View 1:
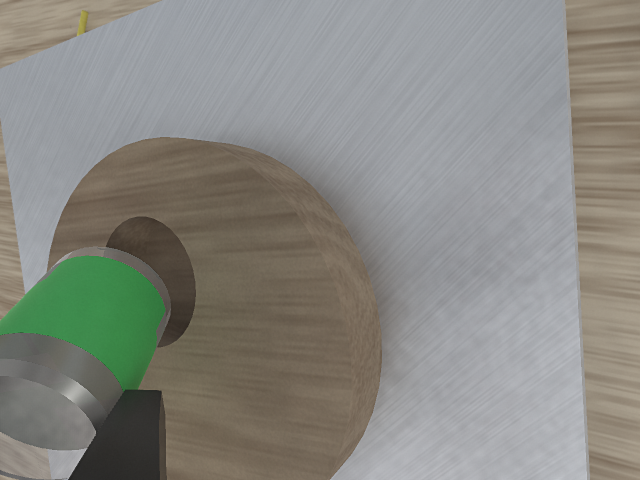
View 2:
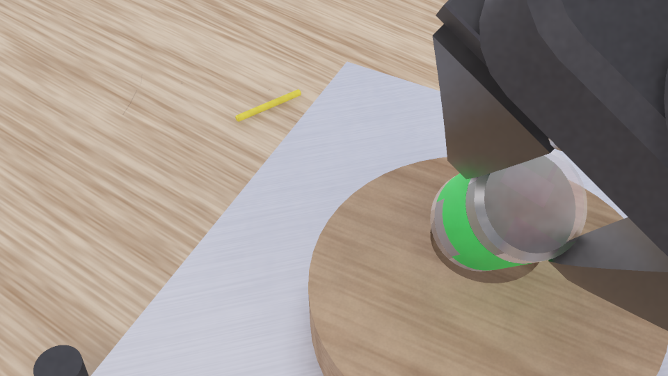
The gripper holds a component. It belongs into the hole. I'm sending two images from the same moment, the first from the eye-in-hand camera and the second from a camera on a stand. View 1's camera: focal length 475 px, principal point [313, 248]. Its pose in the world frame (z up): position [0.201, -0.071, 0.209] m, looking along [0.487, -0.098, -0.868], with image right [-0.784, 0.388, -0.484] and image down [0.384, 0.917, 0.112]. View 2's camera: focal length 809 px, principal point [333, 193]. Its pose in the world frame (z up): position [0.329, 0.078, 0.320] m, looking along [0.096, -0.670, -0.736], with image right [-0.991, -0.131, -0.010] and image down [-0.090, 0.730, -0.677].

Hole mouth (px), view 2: [486, 237]

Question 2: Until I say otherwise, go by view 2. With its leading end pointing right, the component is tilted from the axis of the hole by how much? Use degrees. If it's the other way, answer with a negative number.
-18

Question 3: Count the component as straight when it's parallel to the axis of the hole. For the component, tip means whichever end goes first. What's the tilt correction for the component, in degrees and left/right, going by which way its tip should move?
18° right
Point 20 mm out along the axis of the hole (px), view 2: [495, 195]
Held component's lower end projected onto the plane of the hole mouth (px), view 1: [137, 290]

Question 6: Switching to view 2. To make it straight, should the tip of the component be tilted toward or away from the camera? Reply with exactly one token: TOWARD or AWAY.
TOWARD

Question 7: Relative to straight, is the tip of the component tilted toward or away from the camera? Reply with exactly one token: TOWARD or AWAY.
AWAY
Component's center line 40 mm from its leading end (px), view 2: [527, 203]
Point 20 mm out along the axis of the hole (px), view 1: [79, 297]

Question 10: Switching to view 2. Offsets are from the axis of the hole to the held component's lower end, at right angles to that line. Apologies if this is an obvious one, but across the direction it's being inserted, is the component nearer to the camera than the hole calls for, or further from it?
nearer

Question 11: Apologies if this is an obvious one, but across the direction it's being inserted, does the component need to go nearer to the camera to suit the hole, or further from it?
further
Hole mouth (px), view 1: [145, 282]
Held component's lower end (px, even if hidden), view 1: [112, 295]
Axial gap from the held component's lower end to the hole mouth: 0.008 m
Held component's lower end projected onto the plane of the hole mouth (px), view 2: [473, 237]
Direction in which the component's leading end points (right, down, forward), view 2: [-0.17, 0.16, 0.97]
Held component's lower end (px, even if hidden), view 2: [476, 221]
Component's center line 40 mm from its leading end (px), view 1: [33, 413]

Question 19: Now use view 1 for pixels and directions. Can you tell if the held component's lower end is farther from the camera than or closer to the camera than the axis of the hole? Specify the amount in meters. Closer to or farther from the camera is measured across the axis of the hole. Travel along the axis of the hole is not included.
Farther, 0.004 m

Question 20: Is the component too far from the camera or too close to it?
Too far from the camera, by 4 mm.

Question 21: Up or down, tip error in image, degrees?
Up 27°

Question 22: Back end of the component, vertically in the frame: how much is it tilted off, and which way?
27°, down
